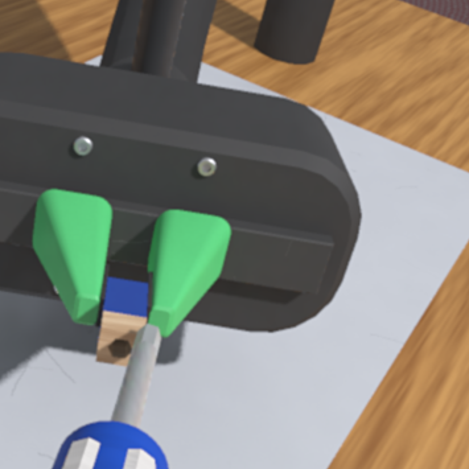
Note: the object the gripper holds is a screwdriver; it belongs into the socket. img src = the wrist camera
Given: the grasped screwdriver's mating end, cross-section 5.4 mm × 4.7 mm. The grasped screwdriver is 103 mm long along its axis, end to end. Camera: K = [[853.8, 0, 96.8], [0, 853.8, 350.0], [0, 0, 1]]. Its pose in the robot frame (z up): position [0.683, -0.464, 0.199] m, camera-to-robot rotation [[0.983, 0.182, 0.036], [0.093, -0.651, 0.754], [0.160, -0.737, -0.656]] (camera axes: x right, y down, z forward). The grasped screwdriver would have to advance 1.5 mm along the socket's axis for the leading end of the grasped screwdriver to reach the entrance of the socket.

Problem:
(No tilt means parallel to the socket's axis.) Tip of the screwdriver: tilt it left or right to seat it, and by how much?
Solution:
Left by 6°
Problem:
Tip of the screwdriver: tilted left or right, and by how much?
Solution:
Right by 6°
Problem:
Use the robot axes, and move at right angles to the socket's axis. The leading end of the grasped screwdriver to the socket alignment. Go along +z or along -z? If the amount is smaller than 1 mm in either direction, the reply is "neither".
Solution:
-z
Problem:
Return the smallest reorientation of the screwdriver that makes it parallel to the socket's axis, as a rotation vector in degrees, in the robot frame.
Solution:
[8, 1, 7]
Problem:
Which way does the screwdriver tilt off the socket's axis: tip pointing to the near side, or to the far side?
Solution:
far side
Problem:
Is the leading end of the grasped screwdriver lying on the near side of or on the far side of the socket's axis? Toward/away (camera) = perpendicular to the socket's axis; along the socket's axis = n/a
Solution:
near side
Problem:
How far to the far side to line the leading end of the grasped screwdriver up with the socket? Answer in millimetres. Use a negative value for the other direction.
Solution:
5.4
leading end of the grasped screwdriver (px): [149, 333]
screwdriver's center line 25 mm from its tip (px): [135, 384]
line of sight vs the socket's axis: 34°
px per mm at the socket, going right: 4.4
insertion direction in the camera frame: [0.07, -0.55, 0.83]
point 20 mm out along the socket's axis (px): [115, 402]
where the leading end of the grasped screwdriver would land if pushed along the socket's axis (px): [149, 330]
